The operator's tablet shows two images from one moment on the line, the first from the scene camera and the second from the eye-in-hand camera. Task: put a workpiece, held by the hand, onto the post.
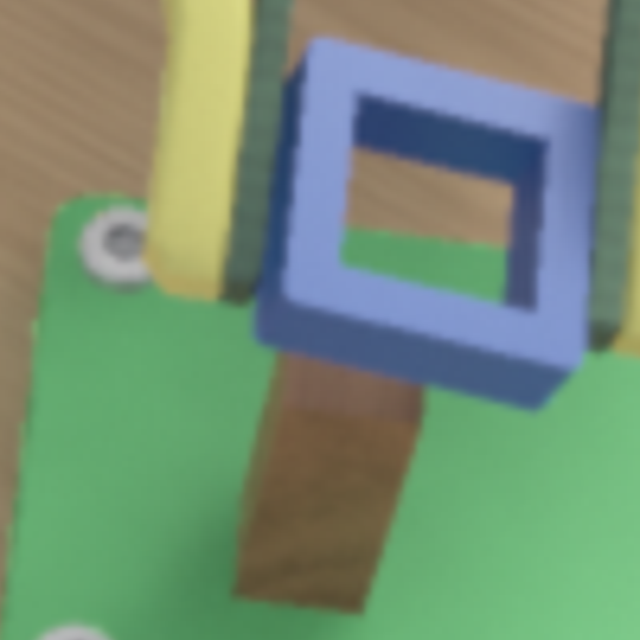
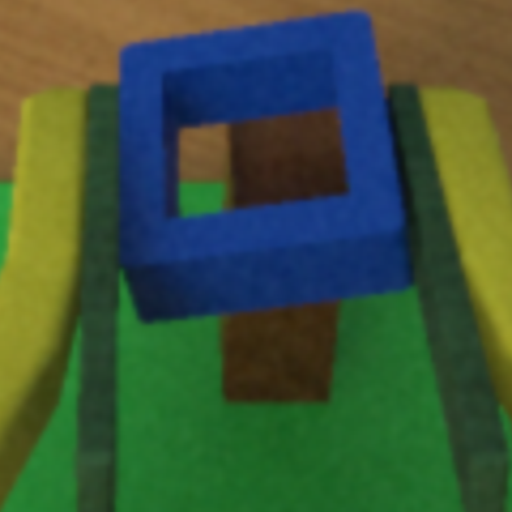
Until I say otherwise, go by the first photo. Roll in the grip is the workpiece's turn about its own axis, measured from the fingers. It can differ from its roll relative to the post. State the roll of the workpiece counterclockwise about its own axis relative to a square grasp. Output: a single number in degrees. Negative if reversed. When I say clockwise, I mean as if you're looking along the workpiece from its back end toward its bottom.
0
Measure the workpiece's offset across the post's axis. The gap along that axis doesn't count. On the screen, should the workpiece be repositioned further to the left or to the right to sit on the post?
It should be repositioned further to the left.
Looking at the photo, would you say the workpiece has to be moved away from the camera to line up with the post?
No
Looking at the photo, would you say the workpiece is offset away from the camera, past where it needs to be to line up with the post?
Yes
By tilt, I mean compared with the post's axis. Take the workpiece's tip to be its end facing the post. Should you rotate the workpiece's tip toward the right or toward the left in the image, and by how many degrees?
Toward the right, 12°
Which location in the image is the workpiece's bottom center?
x=409, y=248
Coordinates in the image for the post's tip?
x=357, y=355
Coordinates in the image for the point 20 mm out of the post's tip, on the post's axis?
x=403, y=197
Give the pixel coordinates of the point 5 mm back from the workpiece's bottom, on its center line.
x=435, y=214
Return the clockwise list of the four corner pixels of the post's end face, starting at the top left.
x=293, y=287, x=433, y=305, x=423, y=424, x=282, y=405
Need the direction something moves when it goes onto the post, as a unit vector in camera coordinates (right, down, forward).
[0.02, 0.49, 0.87]
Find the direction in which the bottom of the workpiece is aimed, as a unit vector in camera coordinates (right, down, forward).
[-0.18, 0.43, 0.89]
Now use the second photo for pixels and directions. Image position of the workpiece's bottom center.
x=265, y=189
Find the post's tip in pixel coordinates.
x=287, y=151
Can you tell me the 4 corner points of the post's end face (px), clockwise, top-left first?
x=227, y=104, x=338, y=104, x=350, y=201, x=233, y=201
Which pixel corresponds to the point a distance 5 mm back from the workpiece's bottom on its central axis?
x=255, y=145
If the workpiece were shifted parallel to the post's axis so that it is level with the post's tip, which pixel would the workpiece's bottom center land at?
x=263, y=221
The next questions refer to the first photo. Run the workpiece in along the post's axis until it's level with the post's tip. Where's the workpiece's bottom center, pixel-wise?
x=400, y=278
